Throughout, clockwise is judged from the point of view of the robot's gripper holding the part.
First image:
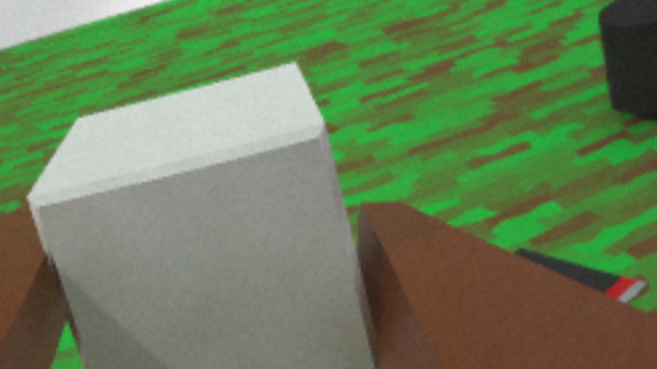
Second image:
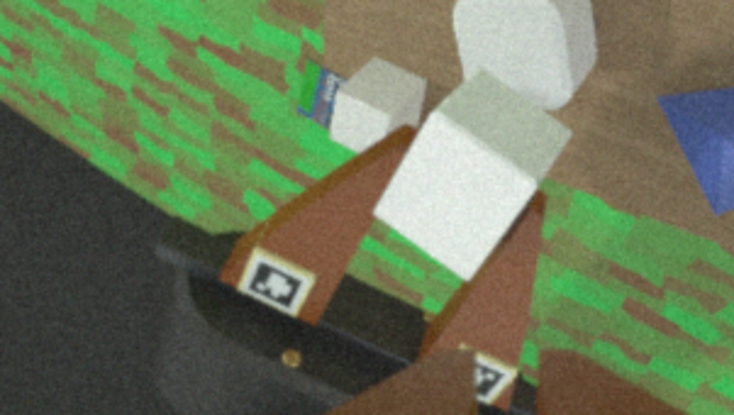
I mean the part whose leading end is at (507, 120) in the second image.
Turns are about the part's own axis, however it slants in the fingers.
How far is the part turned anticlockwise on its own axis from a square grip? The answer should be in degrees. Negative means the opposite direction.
+15
